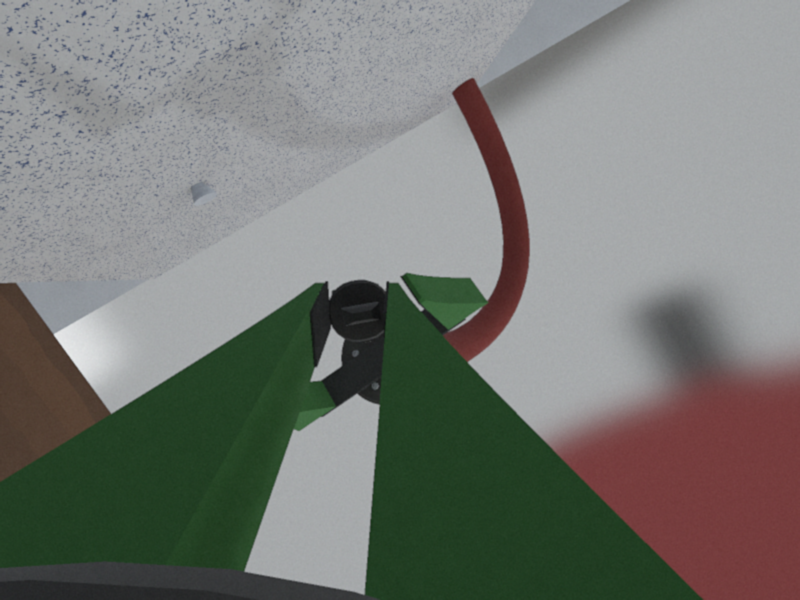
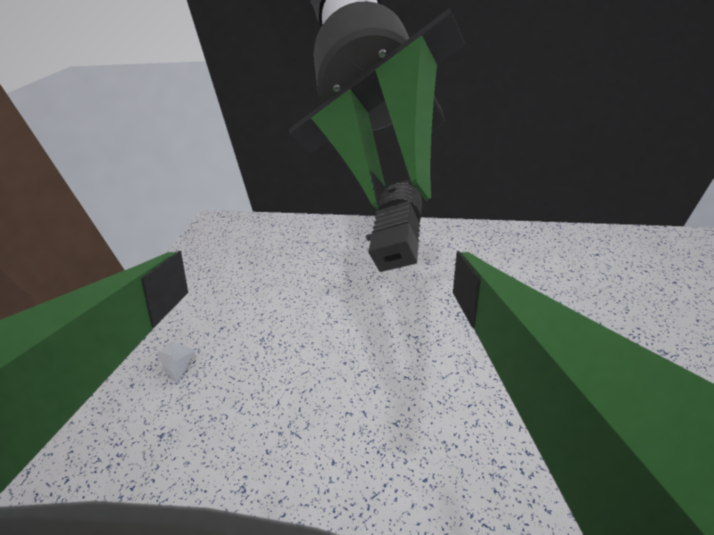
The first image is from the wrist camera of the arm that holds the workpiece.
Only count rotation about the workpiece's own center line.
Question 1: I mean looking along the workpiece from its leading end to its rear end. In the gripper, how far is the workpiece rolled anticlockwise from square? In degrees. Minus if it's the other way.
-9.3
